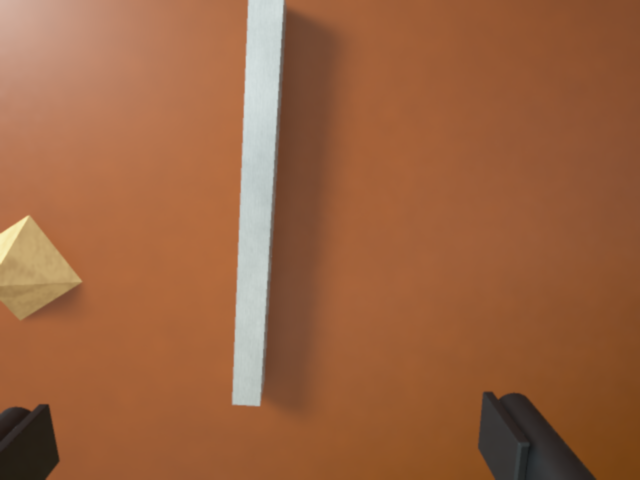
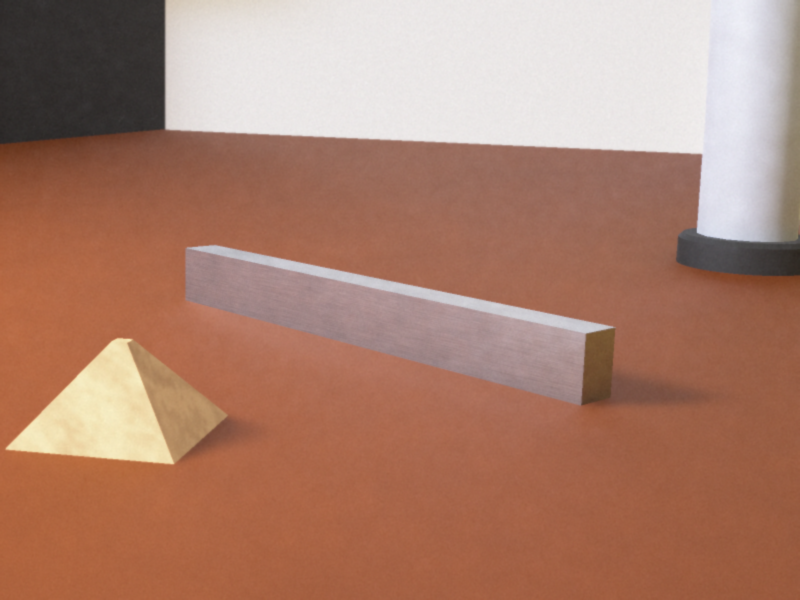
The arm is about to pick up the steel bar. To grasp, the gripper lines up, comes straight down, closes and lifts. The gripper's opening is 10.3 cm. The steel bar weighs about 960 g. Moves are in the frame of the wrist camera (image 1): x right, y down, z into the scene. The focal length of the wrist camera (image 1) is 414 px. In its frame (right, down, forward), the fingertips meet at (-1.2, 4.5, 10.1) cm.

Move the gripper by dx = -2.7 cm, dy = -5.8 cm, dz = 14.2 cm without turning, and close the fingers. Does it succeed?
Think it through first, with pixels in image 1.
Open fingertips: (164, 219) and (340, 216)
Their height above the table: 2.9 cm
Way in: clear.
Between the pads: nothing. They close 0.2 cm short of it.
Answer: No
